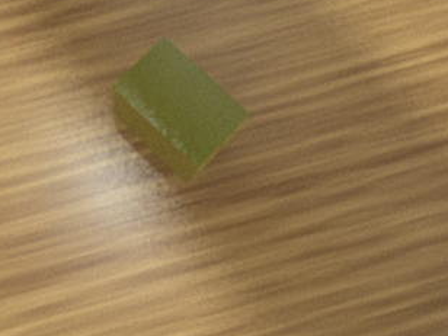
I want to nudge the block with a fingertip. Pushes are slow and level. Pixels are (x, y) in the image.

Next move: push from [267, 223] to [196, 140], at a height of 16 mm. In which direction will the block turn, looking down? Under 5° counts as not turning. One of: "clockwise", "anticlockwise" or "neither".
neither
